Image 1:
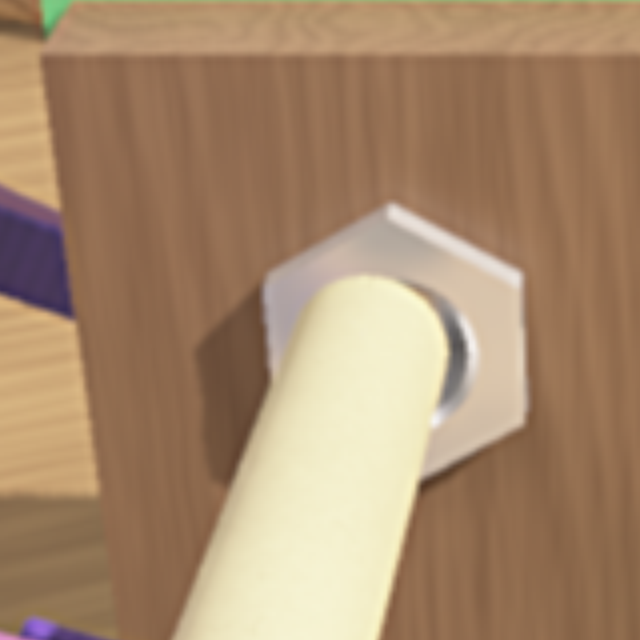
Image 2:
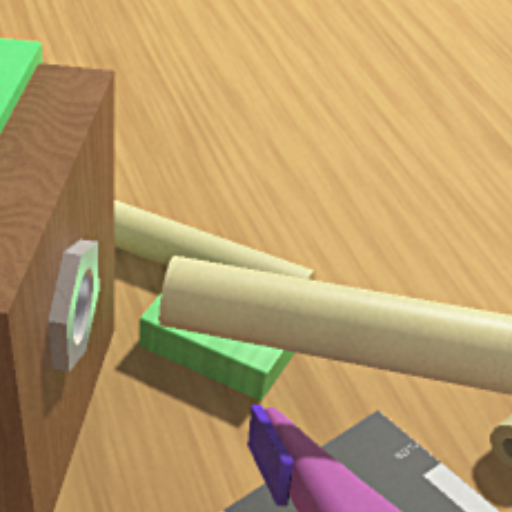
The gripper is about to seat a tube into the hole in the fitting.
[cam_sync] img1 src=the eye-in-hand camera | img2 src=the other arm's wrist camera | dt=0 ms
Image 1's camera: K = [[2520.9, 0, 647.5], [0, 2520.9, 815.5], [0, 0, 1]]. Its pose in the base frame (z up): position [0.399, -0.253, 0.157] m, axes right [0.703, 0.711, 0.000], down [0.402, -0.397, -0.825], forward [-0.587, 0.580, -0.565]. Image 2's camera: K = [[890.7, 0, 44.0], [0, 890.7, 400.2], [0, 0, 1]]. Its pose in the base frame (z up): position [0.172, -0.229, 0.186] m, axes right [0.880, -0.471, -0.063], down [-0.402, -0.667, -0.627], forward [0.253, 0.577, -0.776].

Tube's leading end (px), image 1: [369, 350]
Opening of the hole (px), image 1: [395, 357]
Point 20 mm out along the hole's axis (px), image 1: [376, 454]
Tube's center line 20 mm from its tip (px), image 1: [336, 455]
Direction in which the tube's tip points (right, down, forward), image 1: [0.04, -0.57, 0.82]
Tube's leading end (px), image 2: [167, 291]
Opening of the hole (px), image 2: [83, 306]
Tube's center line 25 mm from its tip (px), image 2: [304, 316]
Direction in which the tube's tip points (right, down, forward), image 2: [-0.94, -0.21, 0.25]
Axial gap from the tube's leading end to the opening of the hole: 16.4 mm
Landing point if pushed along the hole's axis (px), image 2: [81, 277]
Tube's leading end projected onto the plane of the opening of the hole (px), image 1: [386, 274]
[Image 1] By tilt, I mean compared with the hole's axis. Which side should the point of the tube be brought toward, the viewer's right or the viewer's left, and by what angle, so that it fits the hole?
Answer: The viewer's left, 2°
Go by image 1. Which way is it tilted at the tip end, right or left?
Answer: right
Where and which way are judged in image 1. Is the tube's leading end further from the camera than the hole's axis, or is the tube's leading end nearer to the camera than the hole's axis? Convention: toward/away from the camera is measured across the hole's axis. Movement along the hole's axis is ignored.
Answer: Nearer
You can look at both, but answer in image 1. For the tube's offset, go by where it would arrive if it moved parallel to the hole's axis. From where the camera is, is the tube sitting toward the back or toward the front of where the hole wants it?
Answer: front
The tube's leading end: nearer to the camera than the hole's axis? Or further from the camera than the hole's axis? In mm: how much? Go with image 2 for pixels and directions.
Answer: Nearer, 6.0 mm
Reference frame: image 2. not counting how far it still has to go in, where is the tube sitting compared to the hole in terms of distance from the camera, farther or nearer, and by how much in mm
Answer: nearer, 6.0 mm
